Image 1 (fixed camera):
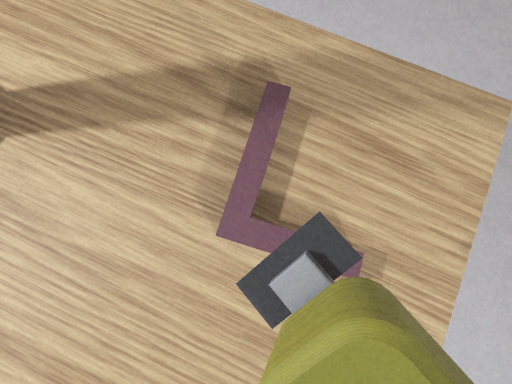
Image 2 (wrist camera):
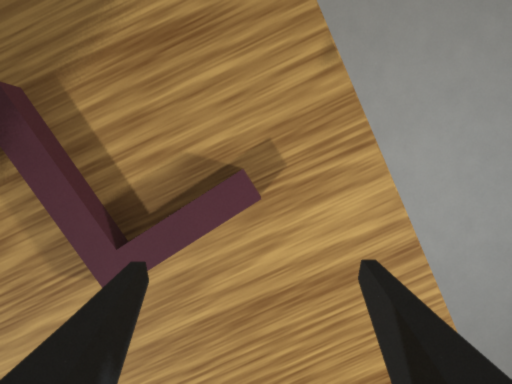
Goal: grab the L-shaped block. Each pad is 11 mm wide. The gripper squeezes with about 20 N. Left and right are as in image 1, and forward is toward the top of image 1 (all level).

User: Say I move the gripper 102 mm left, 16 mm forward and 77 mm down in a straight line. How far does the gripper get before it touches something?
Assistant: All the way
